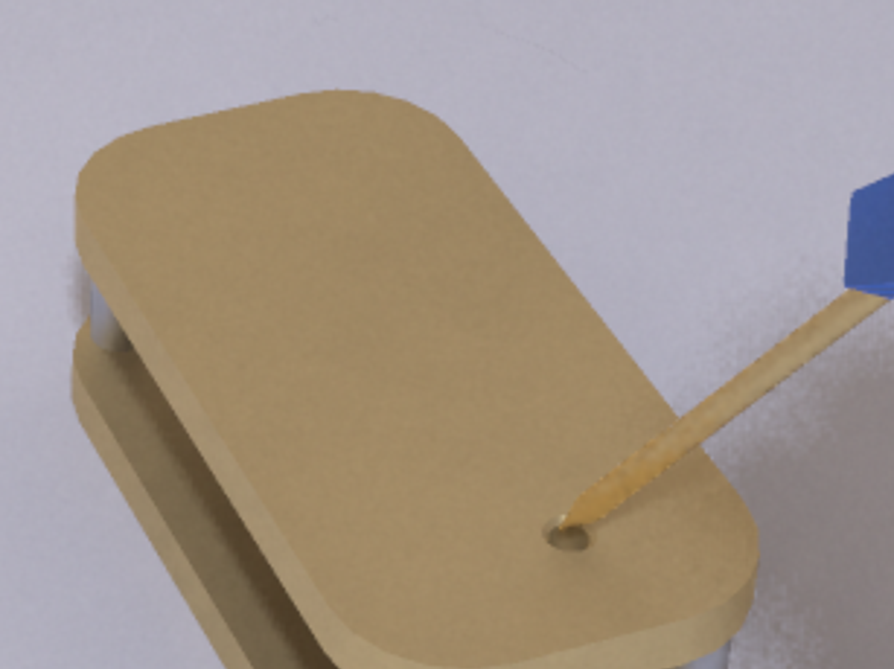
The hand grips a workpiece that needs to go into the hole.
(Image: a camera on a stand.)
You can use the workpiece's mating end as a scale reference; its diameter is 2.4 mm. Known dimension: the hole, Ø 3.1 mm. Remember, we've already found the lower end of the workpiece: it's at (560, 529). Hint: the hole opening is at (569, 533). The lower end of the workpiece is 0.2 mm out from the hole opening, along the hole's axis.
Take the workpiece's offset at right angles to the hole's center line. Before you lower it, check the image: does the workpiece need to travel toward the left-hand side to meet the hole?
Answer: No
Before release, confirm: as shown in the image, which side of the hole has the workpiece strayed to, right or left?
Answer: Left
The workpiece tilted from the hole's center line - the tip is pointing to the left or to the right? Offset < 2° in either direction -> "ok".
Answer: left
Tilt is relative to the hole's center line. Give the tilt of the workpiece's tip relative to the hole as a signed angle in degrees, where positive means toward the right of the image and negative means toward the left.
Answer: -32.8°
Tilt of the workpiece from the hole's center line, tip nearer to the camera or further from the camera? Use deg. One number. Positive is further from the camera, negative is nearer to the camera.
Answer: +9.7
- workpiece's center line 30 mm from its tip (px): (814, 335)
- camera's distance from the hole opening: 31.8 cm
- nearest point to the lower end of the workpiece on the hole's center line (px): (569, 530)
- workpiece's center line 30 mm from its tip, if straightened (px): (593, 217)
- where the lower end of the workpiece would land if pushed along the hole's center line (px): (560, 531)
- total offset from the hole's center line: 0.7 mm
